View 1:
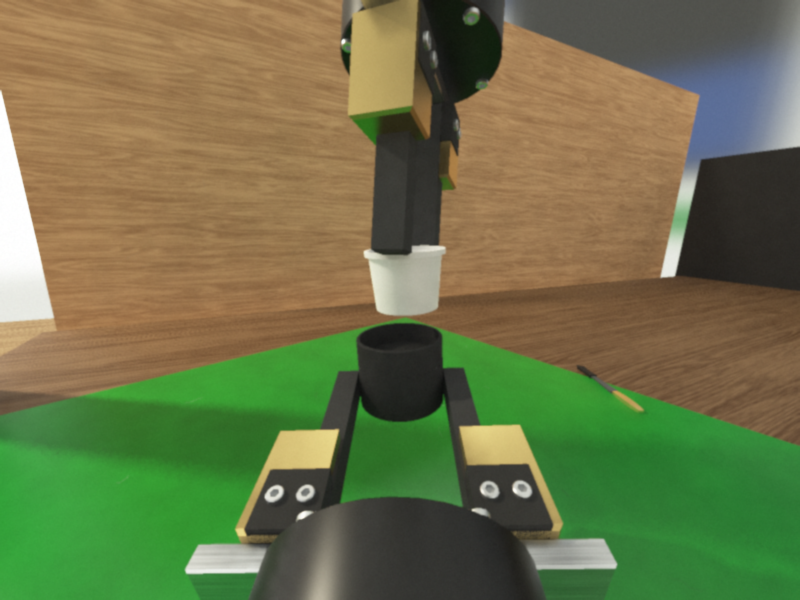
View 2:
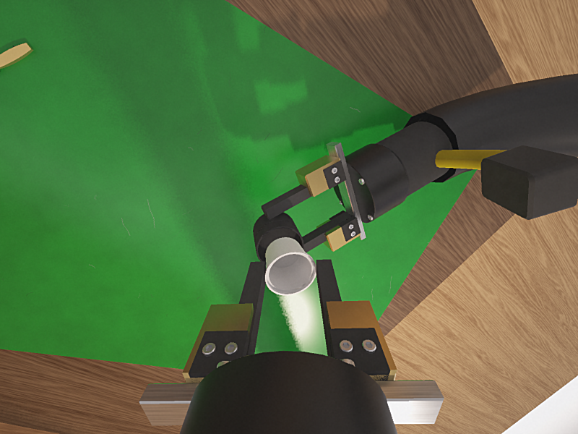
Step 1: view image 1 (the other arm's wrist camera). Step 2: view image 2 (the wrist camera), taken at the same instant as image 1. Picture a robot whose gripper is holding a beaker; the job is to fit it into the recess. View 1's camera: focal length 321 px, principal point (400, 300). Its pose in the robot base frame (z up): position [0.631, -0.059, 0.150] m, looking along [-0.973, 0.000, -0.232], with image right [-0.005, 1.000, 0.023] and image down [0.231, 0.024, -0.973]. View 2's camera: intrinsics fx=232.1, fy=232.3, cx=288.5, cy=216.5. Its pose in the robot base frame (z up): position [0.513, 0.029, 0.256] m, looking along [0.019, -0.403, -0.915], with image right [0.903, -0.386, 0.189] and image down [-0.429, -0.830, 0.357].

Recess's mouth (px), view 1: (399, 335)
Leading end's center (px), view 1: (407, 306)
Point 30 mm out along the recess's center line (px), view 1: (395, 265)
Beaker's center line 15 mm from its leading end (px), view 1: (405, 270)
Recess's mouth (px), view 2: (280, 248)
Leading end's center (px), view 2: (283, 253)
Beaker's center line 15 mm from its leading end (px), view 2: (288, 266)
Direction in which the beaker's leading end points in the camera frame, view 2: [-0.22, -0.41, 0.88]
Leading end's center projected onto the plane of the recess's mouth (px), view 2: (280, 243)
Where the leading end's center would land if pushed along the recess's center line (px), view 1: (408, 336)
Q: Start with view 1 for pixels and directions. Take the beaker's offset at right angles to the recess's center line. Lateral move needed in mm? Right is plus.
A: -3.9 mm
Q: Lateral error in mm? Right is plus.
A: 3.9 mm
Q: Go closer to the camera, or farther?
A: Farther.
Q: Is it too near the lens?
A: Yes
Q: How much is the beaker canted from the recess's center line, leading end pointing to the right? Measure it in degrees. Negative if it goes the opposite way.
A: 0
